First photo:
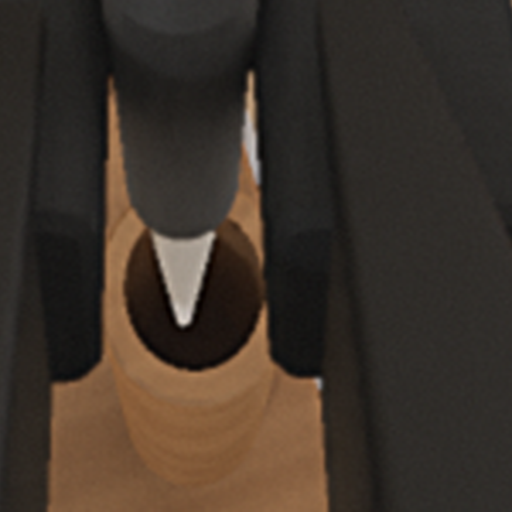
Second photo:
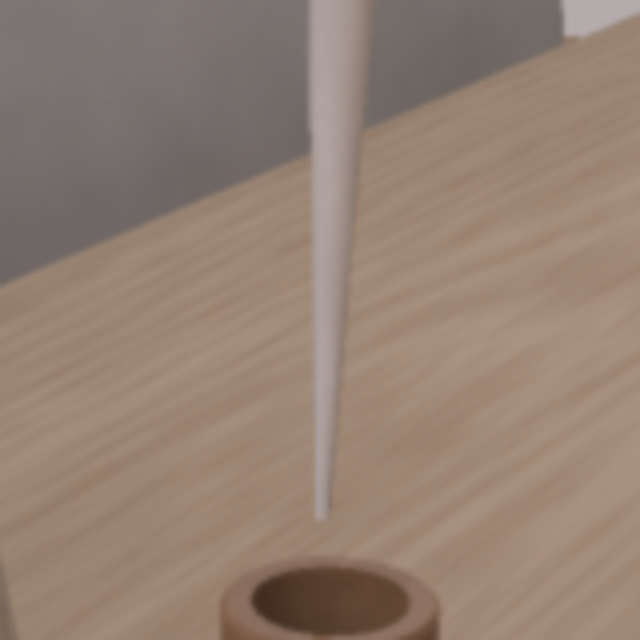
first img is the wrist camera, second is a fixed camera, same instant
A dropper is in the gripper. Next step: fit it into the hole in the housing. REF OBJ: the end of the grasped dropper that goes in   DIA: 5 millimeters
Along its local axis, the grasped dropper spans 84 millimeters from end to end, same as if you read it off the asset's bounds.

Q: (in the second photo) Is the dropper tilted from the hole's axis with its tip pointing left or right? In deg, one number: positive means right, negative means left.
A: 0
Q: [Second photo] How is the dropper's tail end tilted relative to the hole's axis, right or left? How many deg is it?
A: 0°
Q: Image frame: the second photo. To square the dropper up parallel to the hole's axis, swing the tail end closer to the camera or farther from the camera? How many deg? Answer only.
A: 0°
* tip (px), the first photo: [183, 317]
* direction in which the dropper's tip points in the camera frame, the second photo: [-0.07, 0.93, 0.35]
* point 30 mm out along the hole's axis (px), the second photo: [345, 207]
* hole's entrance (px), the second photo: [331, 600]
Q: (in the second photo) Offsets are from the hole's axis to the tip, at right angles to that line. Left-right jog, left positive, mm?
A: -0.8 mm
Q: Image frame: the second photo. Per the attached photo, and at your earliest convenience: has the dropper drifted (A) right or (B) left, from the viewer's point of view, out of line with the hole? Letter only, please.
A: B
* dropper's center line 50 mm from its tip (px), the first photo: [182, 159]
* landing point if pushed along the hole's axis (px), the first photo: [184, 328]
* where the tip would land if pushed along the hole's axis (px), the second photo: [320, 582]
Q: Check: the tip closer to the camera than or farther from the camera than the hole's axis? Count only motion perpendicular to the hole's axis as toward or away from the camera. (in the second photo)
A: farther
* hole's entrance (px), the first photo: [193, 286]
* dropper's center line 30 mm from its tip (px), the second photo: [337, 121]
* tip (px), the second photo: [323, 518]
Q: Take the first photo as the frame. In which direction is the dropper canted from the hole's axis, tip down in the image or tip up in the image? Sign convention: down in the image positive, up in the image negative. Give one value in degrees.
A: 0
